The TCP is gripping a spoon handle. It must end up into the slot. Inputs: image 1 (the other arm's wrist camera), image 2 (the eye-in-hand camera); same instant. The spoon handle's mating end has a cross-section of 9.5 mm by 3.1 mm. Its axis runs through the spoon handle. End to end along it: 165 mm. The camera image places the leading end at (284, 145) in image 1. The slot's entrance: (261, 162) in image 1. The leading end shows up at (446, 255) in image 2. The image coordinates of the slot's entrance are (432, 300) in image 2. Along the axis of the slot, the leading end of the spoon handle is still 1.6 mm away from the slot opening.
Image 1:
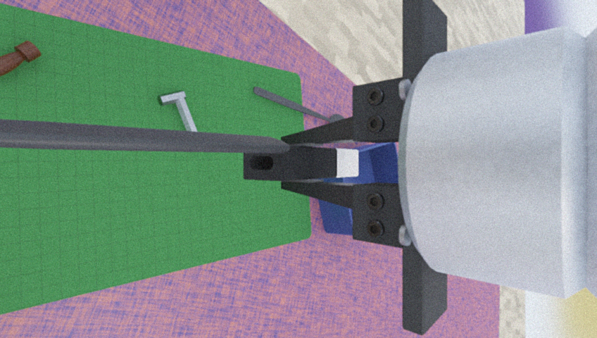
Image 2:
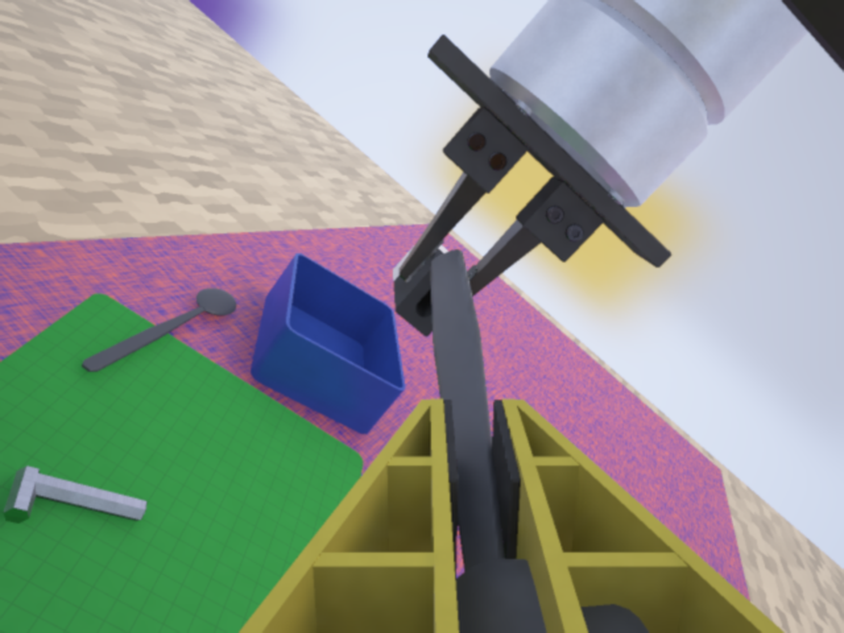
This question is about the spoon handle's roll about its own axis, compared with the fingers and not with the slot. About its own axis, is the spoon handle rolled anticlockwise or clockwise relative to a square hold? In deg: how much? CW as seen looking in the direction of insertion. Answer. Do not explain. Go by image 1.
anticlockwise, 24°
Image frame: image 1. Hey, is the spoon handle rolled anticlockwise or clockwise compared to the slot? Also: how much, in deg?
clockwise, 24°
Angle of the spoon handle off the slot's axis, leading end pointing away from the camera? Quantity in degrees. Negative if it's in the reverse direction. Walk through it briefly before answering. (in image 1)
If it were straight, the spoon handle would be seen about 41° from end-on
It's seen about 46° from end-on
Its tail end leans 46 - 41 = 5° further from the camera, so its leading end points nearer to the camera
Answer: -5
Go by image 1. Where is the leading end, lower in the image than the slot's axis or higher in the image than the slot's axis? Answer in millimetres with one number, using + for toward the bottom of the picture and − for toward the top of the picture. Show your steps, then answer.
Leading end at (284, 145), slot at (261, 162)
Gap along the axis ≈ 1.6 mm
Pushed straight in, it lands at (287, 145)
Its miss has a component of 18.1 px toward the top of the picture
Scale that way ≈ 2.9 px/mm
Offset = 18.1 / 2.9 = 6.2 mm
Answer: -6.2
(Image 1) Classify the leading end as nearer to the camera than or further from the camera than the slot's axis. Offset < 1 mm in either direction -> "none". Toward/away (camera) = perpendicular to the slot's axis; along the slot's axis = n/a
nearer
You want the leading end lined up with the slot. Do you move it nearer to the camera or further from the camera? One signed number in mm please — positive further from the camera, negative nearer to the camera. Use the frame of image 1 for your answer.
12.0
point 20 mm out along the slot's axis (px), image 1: (215, 162)
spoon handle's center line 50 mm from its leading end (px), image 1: (119, 138)
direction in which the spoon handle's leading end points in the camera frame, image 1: [0.70, -0.01, 0.72]
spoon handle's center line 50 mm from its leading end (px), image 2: (454, 318)
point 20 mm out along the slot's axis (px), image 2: (437, 319)
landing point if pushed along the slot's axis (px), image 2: (445, 254)
